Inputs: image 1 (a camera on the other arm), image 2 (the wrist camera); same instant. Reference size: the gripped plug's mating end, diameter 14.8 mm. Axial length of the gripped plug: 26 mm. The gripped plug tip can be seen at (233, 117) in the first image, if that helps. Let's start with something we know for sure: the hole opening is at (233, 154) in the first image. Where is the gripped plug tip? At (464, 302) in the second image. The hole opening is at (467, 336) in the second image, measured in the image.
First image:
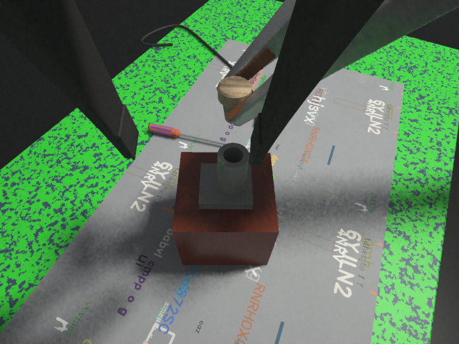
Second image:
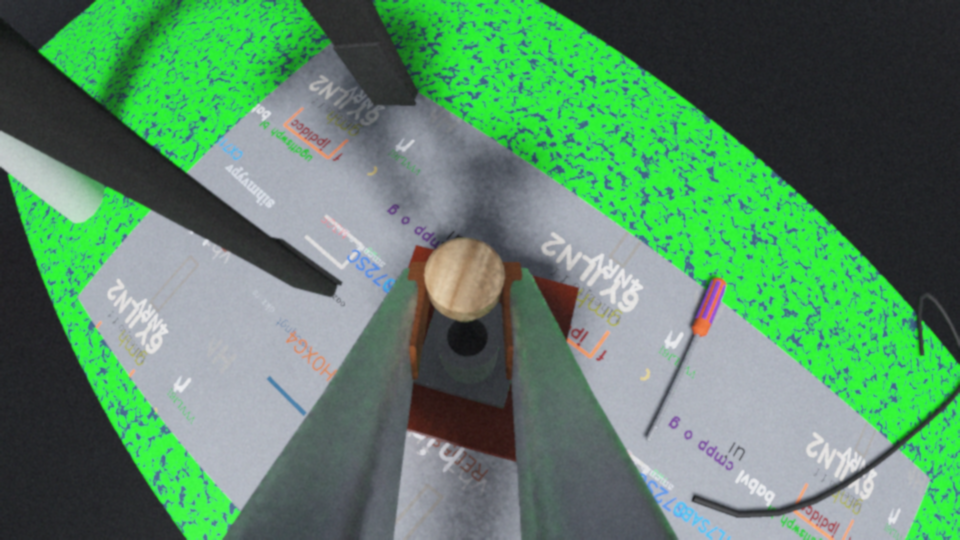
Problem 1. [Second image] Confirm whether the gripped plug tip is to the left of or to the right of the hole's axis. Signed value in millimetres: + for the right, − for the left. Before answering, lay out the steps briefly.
Lower end at (464, 302), hole at (467, 336)
Gap along the axis ≈ 39.9 mm
Pushed straight in, it lands at (467, 334)
Its miss has a component of 0.0 px to the left
Scale that way ≈ 2.65 px/mm
Offset = 0.0 / 2.65 = 0.0 mm
So: 0.0
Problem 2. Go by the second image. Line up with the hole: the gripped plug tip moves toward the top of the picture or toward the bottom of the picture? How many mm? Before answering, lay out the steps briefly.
Lower end at (464, 302), hole at (467, 336)
Gap along the axis ≈ 39.9 mm
Pushed straight in, it lands at (467, 334)
Its miss has a component of 2.4 px toward the top of the picture
Scale that way ≈ 2.57 px/mm
Offset = 2.4 / 2.57 = 0.9 mm
So: down, 0.9 mm
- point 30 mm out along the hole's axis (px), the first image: (234, 127)
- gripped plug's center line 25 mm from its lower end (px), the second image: (464, 273)
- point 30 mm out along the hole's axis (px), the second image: (465, 314)
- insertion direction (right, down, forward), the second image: [0.00, 0.36, 0.93]
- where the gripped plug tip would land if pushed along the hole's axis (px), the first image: (232, 155)
